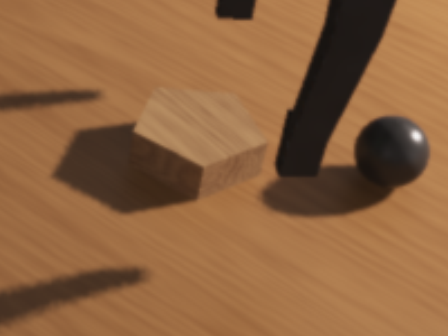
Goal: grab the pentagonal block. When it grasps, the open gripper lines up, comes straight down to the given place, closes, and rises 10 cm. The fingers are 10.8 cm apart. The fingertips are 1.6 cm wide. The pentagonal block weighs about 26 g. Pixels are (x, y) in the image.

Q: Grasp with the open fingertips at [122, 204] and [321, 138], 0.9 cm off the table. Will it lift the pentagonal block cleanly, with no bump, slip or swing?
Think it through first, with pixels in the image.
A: Way in: clear.
The fingers overlap it by 1.0 cm from their tips.
Width at the pads: 4.2 cm
Once gripped, the pads press on it about 20° from head-on.
Weight: about 26 g
Center of mass: [195, 140], 2.2 cm horizontally from the middle of where it's gripped
The pads can hold that.
Answer: Yes
